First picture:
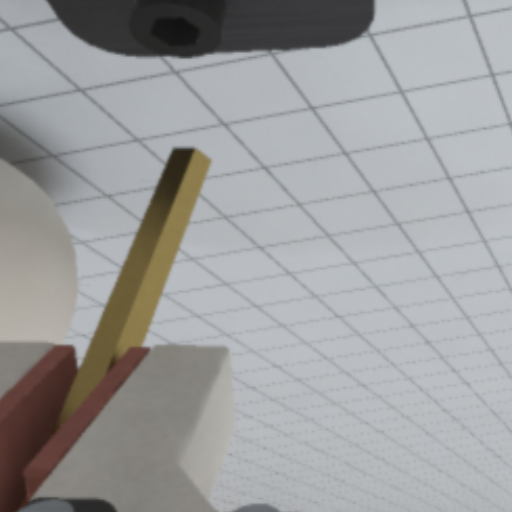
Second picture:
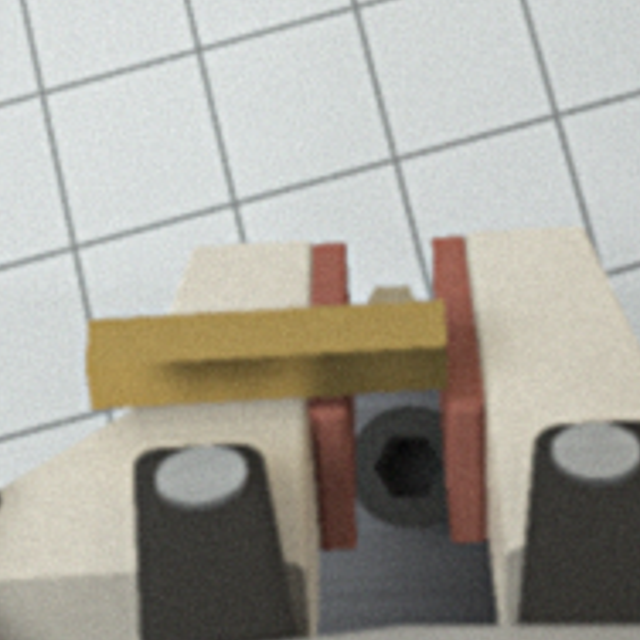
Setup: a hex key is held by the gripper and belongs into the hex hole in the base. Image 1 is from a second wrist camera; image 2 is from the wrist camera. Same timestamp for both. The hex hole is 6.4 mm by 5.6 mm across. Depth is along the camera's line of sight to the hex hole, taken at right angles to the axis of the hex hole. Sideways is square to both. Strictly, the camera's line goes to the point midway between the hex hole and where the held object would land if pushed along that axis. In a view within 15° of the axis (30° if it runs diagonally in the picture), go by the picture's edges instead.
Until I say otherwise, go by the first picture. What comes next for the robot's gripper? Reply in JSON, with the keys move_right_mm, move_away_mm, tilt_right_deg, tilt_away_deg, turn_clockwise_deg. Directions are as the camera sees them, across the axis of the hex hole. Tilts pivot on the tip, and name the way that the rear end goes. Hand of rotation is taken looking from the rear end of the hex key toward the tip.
{"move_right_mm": -4.4, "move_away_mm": -11.6, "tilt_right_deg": 10, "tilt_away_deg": 6, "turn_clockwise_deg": 0}
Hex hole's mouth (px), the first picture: [176, 32]
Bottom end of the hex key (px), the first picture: [190, 157]
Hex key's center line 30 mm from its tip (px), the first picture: [103, 376]
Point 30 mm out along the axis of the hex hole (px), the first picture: [132, 250]
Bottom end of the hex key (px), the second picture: [392, 315]
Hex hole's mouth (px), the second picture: [408, 466]
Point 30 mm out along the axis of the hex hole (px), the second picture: [363, 454]
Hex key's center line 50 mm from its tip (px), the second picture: [394, 347]
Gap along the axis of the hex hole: 11 mm
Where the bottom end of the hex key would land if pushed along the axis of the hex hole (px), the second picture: [407, 329]
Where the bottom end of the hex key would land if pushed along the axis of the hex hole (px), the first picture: [202, 88]
